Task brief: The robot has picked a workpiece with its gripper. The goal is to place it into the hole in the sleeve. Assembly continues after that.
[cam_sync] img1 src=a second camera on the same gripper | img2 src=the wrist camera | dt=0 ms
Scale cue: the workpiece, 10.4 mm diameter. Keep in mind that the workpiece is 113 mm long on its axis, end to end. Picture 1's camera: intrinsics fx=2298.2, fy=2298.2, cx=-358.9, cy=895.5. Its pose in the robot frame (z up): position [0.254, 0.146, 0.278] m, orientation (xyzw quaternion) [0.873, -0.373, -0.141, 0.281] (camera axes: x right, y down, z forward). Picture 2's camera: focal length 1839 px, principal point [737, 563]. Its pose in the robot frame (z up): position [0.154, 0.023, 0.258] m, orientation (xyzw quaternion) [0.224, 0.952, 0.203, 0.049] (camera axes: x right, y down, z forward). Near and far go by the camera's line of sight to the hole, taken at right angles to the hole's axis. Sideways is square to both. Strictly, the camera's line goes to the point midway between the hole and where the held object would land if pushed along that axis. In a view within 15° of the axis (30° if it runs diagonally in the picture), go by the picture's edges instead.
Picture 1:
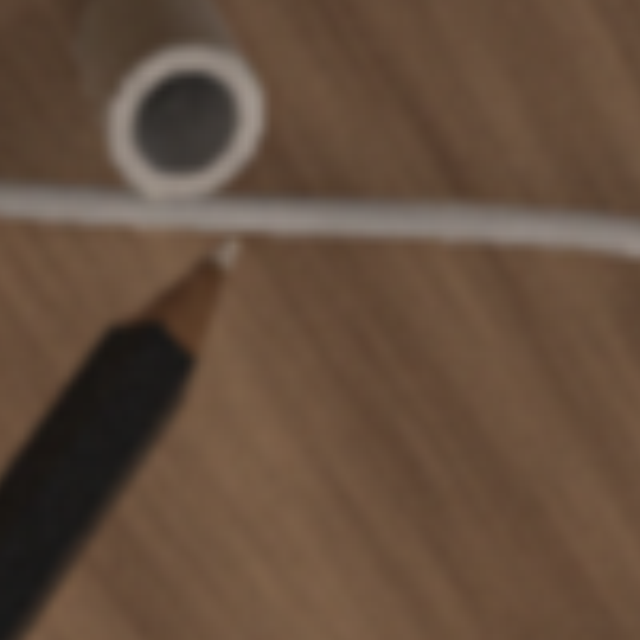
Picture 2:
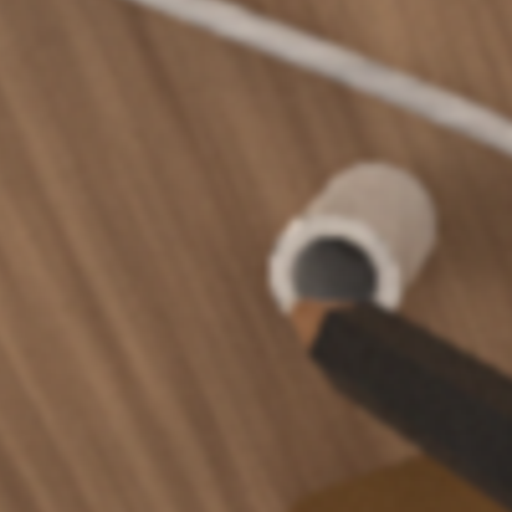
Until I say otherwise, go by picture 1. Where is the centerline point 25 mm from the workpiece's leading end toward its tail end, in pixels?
[133, 382]
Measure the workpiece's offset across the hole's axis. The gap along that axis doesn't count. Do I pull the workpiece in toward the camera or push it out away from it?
Pull it in toward the camera, 4 mm.
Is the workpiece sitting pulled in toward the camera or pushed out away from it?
Pushed out away from the camera, 4 mm.
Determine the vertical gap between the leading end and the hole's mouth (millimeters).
25
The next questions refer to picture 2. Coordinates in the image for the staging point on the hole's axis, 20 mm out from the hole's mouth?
[300, 324]
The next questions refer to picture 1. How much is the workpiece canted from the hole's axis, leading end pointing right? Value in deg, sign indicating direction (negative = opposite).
31.1
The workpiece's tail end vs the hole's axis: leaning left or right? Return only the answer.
Left
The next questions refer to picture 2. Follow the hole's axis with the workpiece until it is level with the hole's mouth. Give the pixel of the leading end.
[332, 249]
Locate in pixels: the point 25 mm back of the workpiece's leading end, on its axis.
[365, 352]
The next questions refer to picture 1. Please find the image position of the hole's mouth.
[185, 123]
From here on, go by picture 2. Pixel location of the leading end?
[287, 303]
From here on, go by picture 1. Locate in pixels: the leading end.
[232, 242]
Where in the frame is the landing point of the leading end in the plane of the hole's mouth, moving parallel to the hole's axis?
[193, 157]
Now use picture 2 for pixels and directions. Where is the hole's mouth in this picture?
[334, 278]
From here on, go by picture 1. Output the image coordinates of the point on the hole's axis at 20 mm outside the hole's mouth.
[216, 189]
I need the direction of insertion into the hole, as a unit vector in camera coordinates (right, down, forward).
[0.04, -0.60, 0.80]
